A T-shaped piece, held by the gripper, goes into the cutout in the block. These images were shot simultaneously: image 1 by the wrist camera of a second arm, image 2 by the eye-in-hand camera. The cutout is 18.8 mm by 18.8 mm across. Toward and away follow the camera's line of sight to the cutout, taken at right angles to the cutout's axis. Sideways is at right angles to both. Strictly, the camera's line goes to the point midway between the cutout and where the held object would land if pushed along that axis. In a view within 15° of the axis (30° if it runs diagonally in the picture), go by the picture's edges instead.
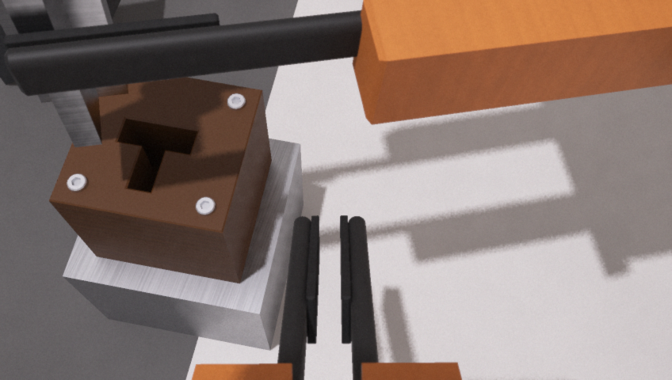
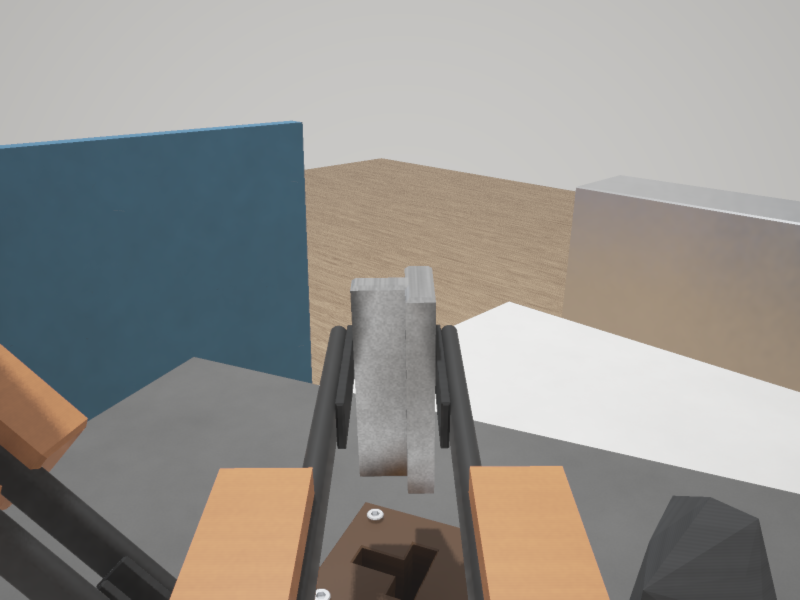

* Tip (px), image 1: [87, 111]
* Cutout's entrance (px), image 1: [150, 156]
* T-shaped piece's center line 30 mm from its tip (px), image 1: [51, 24]
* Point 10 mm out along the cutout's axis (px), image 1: [140, 136]
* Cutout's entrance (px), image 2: [390, 564]
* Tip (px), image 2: [396, 471]
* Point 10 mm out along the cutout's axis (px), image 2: [391, 532]
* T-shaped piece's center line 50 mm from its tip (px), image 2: [392, 294]
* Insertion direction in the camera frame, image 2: [-0.01, 0.93, 0.36]
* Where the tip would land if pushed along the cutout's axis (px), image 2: [395, 540]
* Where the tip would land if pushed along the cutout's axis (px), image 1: [113, 157]
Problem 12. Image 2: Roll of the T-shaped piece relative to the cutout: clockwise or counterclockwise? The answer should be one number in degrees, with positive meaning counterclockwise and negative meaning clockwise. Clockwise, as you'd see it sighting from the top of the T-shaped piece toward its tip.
+22
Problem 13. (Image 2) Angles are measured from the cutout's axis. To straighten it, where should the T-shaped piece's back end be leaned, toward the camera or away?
It should be leaned away from the camera.
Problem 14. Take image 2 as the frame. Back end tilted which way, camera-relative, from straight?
Toward the camera.
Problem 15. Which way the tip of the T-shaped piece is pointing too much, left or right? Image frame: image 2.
It points too much to the right.
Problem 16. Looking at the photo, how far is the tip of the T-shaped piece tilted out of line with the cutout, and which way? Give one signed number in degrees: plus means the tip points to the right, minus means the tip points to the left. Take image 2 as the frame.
2°
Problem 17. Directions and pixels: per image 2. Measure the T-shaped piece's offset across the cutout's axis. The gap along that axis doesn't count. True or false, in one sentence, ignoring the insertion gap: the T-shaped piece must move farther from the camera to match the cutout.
False, it must not move farther from the camera.
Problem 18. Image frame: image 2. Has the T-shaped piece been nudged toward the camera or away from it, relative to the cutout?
Away from it
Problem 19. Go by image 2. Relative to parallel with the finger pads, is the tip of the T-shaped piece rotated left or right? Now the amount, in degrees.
0°
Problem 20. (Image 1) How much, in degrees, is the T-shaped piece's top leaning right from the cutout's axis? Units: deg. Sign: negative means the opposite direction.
+4
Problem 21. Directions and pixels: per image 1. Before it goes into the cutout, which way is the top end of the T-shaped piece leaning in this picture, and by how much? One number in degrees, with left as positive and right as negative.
-4°
